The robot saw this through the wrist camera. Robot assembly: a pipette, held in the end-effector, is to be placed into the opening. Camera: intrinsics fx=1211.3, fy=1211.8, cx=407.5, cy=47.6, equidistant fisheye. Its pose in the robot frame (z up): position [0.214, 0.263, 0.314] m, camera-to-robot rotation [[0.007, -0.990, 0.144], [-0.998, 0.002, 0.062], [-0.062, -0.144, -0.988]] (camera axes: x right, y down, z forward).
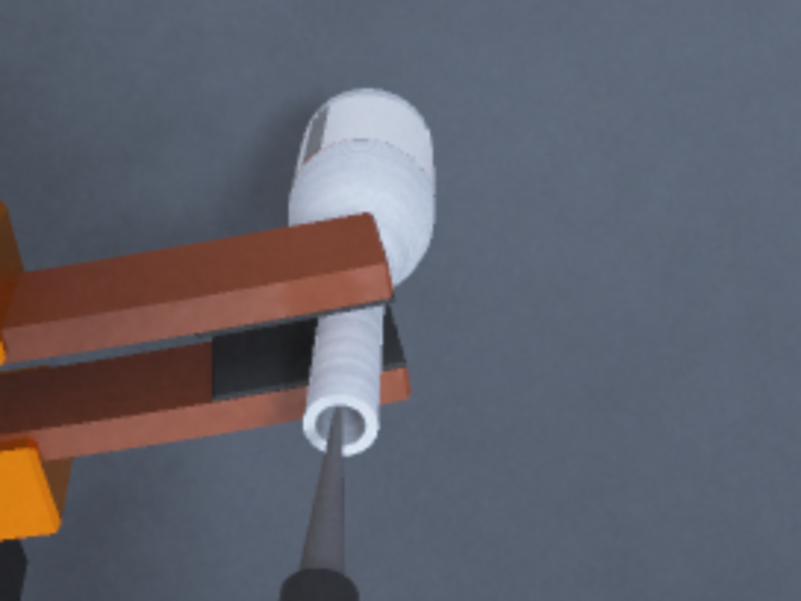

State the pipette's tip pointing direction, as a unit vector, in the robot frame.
[0.42, 0.05, -0.90]

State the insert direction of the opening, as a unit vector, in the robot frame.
[0.42, 0.05, -0.90]

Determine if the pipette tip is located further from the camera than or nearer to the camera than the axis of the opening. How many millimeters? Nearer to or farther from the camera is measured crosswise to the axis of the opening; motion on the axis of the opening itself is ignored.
2.9 mm nearer

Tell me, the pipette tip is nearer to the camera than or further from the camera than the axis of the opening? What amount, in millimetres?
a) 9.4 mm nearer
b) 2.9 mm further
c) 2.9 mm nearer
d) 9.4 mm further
c

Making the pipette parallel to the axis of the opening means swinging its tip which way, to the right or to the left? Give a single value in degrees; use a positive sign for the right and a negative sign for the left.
0
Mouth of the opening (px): x=340, y=425
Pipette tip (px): x=338, y=407
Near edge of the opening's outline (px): x=342, y=404
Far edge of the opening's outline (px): x=338, y=445
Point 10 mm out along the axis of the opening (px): x=335, y=473

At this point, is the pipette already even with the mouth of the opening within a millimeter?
Yes
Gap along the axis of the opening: 0.4 mm
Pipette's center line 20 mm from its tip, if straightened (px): x=328, y=508
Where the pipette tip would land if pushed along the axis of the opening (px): x=338, y=405
